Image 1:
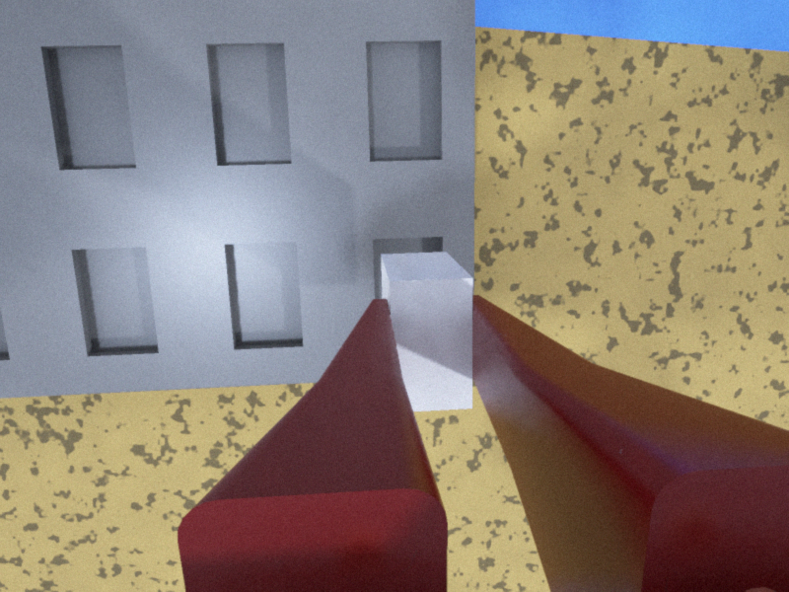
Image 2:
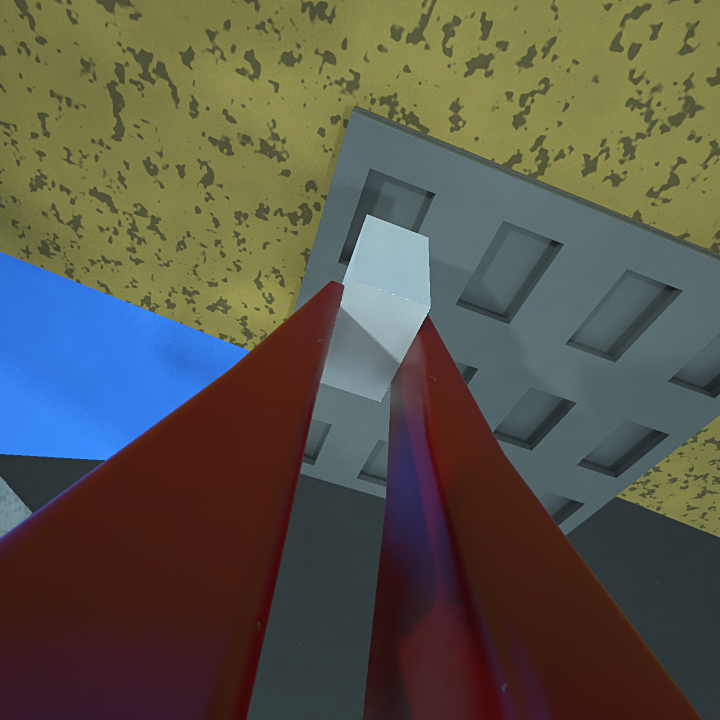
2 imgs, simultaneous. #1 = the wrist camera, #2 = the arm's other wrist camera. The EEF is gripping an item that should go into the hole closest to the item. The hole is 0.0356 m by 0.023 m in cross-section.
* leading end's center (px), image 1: (414,306)
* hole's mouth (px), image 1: (408,290)
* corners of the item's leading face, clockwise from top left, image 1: (380,254), (446,251), (446,356), (384,359)
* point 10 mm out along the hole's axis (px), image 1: (411,297)
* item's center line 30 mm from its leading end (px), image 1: (427,336)
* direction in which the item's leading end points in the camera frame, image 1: [-0.07, -0.23, 0.97]
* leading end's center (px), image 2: (378,272)
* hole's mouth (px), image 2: (383,230)
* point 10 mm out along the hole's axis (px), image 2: (381,242)
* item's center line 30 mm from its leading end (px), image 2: (369,328)
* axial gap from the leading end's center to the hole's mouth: 28.0 mm
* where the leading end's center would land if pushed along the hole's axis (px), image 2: (384,235)
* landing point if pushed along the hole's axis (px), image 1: (406,286)
